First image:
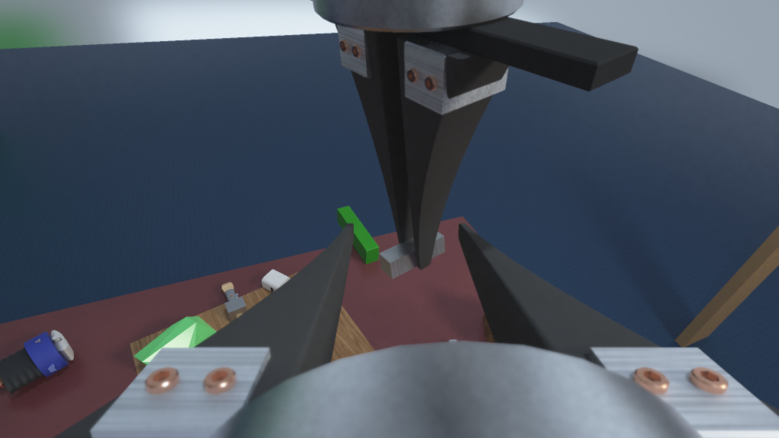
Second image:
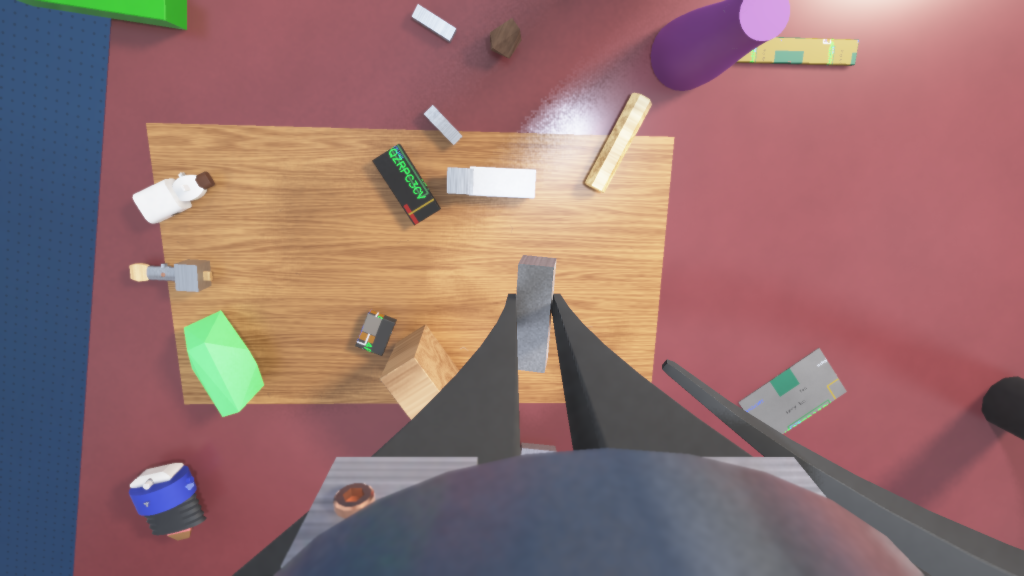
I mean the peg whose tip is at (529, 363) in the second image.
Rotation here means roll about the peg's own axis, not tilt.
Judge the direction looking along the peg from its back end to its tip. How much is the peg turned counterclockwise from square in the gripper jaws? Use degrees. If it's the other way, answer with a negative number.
-9.0
